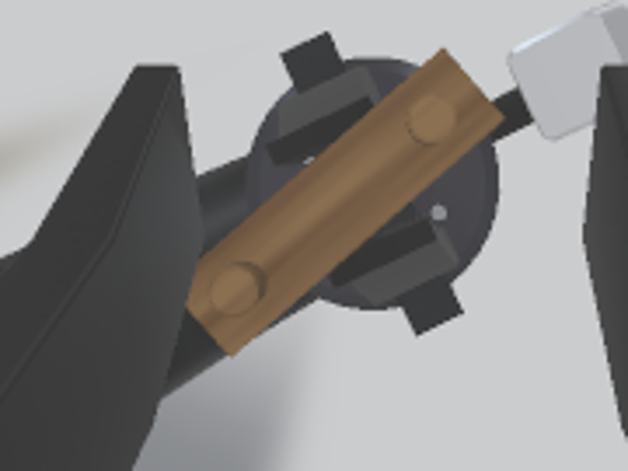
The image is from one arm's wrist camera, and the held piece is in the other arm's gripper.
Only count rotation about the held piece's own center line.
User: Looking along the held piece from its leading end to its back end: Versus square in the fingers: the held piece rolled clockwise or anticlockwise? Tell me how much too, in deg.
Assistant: 15.4 degrees anticlockwise
